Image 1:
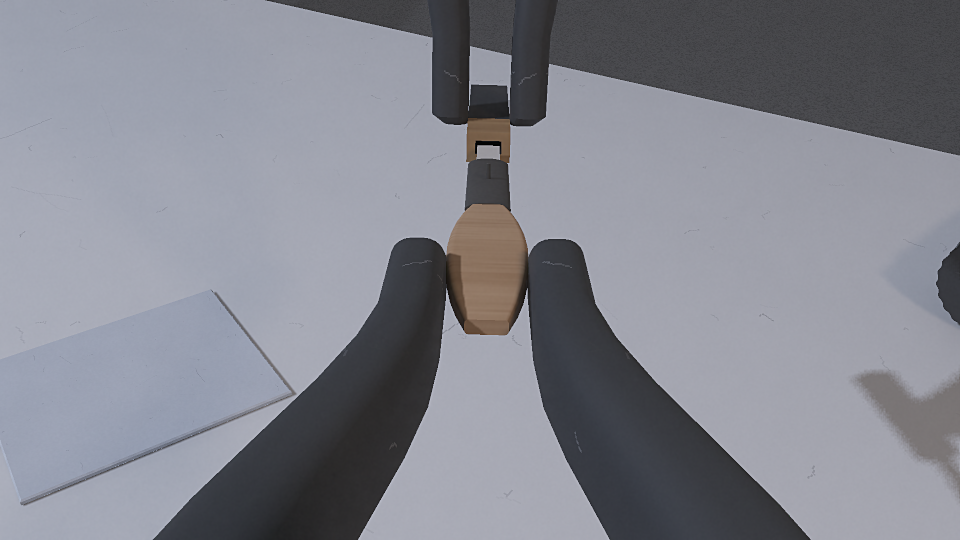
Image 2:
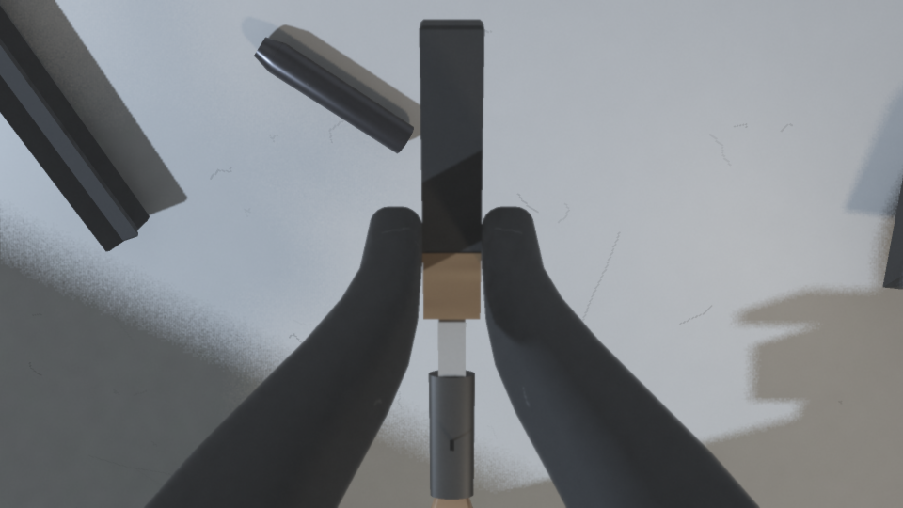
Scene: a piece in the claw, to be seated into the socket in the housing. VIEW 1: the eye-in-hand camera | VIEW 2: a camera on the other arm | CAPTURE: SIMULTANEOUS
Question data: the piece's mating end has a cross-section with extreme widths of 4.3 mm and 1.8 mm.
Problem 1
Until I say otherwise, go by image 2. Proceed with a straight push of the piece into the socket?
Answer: Yes. It's lined up and straight, so guide it straight in.

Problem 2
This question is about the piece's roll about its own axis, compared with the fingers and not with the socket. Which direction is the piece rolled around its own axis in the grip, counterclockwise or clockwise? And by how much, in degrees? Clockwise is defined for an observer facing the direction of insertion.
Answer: 1° clockwise
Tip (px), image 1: (488, 149)
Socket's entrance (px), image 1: (488, 147)
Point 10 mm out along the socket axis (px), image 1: (488, 162)
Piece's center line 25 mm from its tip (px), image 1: (487, 192)
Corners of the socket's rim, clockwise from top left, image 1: (475, 141), (501, 141), (500, 153), (475, 153)
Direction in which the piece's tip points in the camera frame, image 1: [0.01, -0.41, 0.91]
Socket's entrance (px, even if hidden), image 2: (451, 309)
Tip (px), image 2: (451, 319)
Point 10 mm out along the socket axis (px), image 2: (451, 366)
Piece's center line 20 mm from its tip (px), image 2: (451, 427)
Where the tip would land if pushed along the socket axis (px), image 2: (451, 309)
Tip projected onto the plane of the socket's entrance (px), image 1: (488, 147)

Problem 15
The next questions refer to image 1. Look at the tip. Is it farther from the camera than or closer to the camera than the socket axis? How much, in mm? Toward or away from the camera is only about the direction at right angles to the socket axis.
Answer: 0.0 mm
